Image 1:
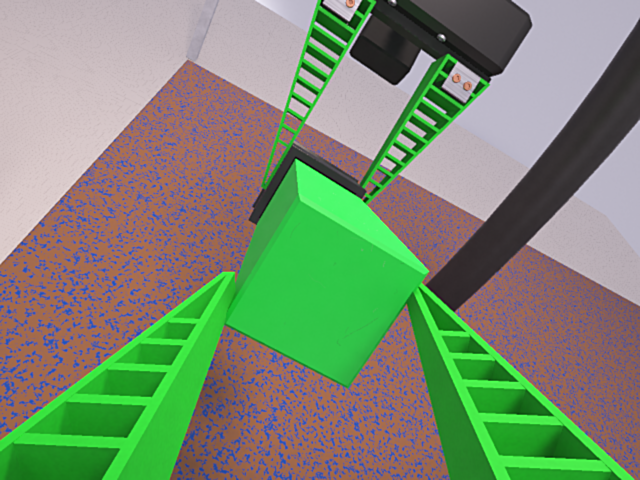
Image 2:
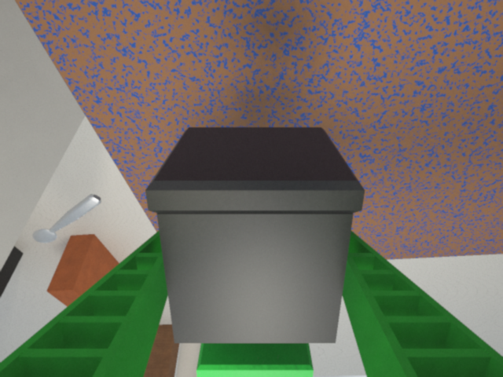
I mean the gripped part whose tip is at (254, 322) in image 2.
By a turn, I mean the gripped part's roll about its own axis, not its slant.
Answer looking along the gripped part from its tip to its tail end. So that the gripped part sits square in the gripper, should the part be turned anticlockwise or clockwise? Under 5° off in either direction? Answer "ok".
clockwise

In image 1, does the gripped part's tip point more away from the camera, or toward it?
away

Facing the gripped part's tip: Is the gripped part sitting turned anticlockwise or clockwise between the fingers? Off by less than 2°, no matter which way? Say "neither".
anticlockwise
